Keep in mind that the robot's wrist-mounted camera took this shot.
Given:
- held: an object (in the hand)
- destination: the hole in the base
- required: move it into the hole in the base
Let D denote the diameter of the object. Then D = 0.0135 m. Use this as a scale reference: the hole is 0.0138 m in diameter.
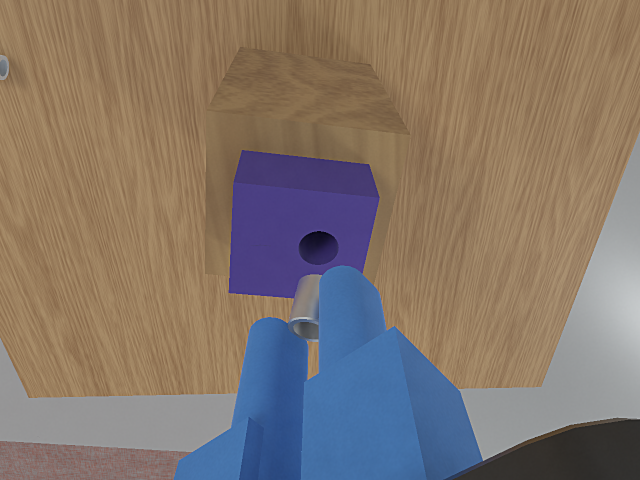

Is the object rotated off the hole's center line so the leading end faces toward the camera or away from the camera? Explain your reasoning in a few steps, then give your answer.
If it were straight, the object would be seen about 38° from end-on
It's seen about 56° from end-on
Its tail end leans 56 - 38 = 18° away from the camera, so its leading end points toward the camera
Answer: toward
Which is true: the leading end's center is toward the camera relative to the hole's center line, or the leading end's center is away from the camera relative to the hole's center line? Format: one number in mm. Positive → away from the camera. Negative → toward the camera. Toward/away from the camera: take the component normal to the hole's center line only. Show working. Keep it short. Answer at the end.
Leading end at [319, 287], hole at [318, 248]
Gap along the axis ≈ 19.9 mm
Pushed straight in, it lands at [317, 251]
Its miss has a component of 3.4 px away from the camera
Scale that way ≈ 2.44 px/mm
Offset = 3.4 / 2.44 = 1.4 mm
Answer: 1.4
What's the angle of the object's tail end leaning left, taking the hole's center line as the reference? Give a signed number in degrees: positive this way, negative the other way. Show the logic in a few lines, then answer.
Leading end at [319, 287]
10 mm back along its center line: [313, 315]
If it were straight, that would be at [320, 308]
The difference has a component of 8.1 px left
At about 3.42 px/mm, that's 8.1 / 3.42 = 2.4 mm
Its tail end leans asin(2.4 / 10) = 14° that way, so its leading end points right
Answer: 14
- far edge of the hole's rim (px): [319, 264]
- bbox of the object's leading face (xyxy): [298, 274, 341, 300]
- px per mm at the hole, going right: 2.9
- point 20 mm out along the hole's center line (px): [320, 284]
